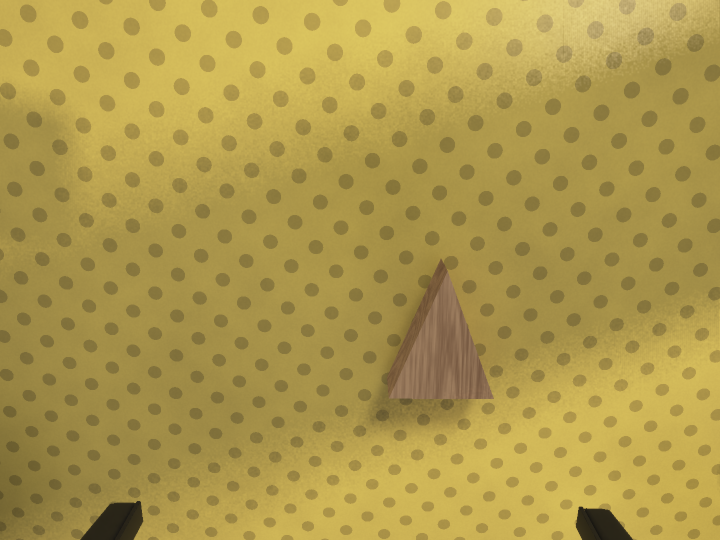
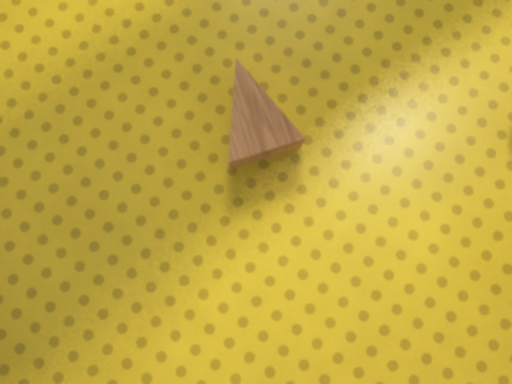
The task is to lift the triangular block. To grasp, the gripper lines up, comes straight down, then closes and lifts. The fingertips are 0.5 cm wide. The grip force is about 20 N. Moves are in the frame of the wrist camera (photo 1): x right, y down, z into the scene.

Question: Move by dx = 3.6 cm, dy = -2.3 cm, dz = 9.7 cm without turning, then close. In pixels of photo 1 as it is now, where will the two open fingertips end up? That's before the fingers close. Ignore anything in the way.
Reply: [333, 341] and [567, 343]

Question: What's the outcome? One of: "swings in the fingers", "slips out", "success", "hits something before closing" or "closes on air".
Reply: success

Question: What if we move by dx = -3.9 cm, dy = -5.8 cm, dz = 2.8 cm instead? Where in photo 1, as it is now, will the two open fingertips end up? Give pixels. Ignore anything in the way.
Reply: [40, 242] and [387, 246]

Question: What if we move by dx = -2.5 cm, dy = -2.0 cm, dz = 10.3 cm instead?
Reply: [184, 347] and [412, 349]
